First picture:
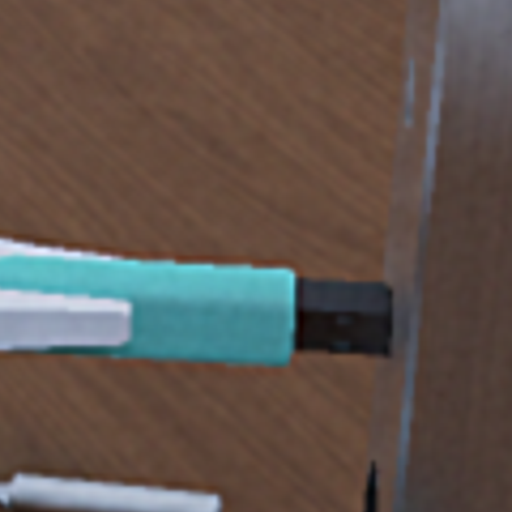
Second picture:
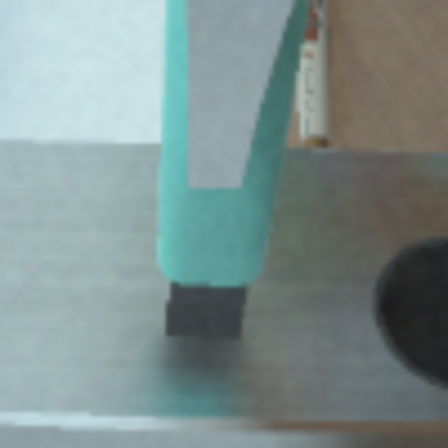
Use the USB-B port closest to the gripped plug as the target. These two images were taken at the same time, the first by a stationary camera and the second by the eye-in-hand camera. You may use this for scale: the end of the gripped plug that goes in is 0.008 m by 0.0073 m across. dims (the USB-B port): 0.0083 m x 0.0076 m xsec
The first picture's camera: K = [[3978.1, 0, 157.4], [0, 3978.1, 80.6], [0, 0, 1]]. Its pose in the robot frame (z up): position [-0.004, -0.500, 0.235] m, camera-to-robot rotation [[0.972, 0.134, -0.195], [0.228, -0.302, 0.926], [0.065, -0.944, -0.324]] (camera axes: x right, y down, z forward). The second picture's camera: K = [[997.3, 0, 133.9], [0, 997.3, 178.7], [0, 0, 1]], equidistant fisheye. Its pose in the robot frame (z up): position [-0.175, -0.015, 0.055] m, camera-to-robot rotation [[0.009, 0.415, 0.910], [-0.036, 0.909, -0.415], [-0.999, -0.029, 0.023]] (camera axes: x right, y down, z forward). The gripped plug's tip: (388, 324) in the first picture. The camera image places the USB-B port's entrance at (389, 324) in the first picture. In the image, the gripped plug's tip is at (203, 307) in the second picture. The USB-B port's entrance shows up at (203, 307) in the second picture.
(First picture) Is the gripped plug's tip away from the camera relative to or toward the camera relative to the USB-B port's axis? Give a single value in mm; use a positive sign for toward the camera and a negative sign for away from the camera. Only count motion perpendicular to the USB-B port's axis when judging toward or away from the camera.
0
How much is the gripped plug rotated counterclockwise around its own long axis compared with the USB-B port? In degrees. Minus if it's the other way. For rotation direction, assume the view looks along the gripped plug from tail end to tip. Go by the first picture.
0
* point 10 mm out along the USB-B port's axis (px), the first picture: (308, 319)
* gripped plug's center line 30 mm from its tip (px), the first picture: (145, 310)
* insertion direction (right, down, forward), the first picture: [1.00, 0.06, 0.03]
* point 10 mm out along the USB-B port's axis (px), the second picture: (208, 258)
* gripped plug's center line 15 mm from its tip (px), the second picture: (212, 229)
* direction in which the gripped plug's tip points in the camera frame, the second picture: [0.00, 0.62, 0.78]
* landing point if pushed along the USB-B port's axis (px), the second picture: (203, 307)
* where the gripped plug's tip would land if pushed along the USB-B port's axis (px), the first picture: (389, 324)
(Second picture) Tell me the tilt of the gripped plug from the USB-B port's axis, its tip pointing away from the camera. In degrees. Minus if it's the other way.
0
